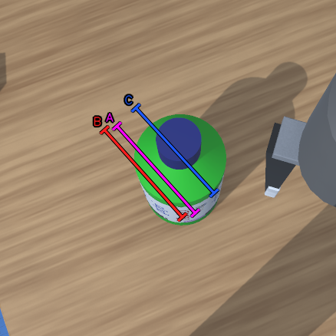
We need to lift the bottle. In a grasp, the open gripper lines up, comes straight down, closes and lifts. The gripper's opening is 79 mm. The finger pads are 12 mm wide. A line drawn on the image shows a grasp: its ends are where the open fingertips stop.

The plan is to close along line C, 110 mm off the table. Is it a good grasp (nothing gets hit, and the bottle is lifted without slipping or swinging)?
Yes.
